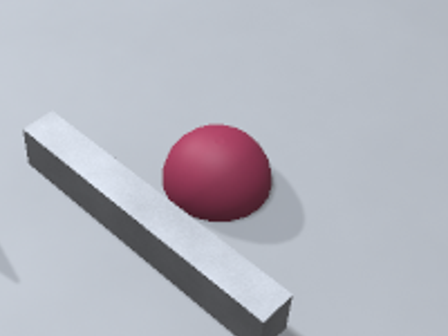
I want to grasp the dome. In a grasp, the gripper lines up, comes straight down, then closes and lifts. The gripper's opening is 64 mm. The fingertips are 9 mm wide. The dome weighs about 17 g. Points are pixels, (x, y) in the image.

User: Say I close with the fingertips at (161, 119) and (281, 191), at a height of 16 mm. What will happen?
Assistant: It slips out of the fingers as they lift.
